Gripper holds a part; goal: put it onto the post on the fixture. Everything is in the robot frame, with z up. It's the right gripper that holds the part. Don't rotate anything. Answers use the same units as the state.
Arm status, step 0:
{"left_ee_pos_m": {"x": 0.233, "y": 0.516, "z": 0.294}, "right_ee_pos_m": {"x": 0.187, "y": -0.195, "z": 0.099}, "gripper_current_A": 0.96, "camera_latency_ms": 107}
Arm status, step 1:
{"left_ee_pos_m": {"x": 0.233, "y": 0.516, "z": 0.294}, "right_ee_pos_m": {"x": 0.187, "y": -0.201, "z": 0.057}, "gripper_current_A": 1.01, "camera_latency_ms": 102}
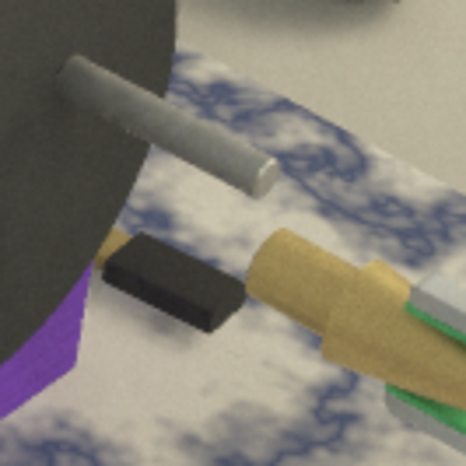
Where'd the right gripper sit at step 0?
{"x": 0.187, "y": -0.195, "z": 0.099}
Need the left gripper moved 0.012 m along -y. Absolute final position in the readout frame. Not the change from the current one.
{"x": 0.233, "y": 0.504, "z": 0.294}
